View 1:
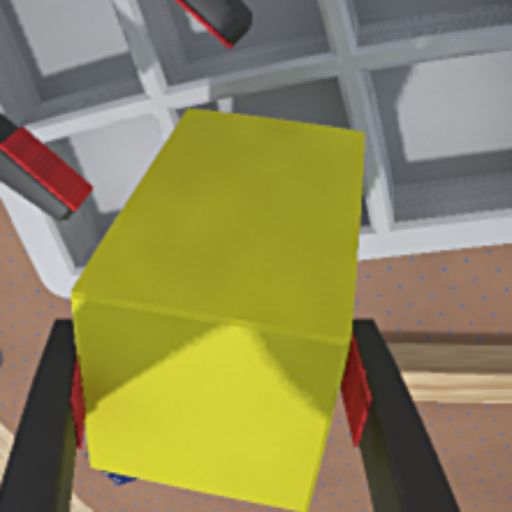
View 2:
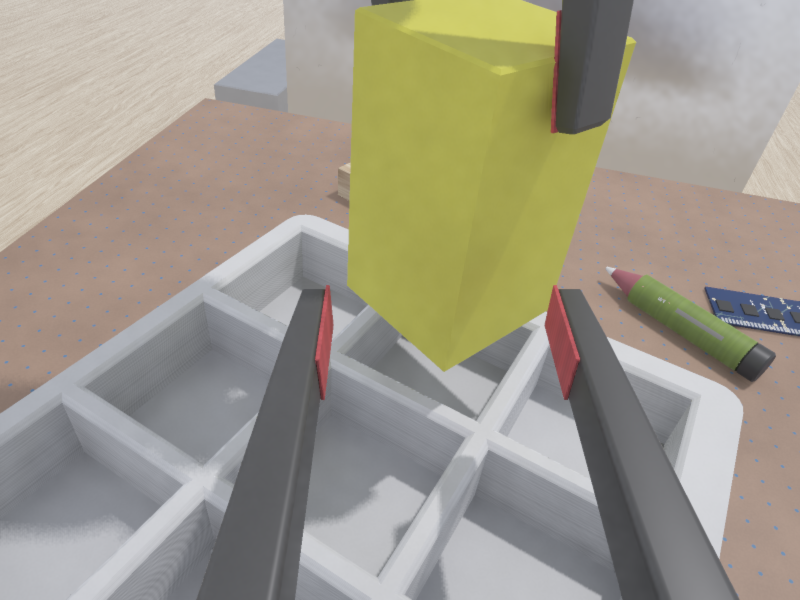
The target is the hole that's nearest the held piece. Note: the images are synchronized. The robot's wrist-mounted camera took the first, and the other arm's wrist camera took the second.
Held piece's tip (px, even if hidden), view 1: [269, 195]
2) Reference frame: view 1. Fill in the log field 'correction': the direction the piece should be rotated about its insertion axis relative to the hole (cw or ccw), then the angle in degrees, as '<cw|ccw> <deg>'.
ccw 20
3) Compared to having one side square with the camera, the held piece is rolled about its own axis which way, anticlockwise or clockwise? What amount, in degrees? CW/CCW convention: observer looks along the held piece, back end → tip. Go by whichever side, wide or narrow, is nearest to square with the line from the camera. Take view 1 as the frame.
10 degrees anticlockwise
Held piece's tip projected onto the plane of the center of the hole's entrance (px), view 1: [277, 167]
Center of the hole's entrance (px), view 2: [443, 338]
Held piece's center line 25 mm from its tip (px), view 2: [457, 240]
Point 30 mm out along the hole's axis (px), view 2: [454, 274]
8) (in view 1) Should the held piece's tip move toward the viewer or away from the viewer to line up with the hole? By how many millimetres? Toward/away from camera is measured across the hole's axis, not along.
1.0 mm away
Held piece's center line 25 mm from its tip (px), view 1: [255, 239]
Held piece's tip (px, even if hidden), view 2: [447, 299]
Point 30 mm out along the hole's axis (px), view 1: [261, 216]
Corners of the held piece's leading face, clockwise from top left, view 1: [191, 110], [361, 133], [338, 274], [188, 250]
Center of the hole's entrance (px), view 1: [275, 169]
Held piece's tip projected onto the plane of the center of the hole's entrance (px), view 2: [440, 338]
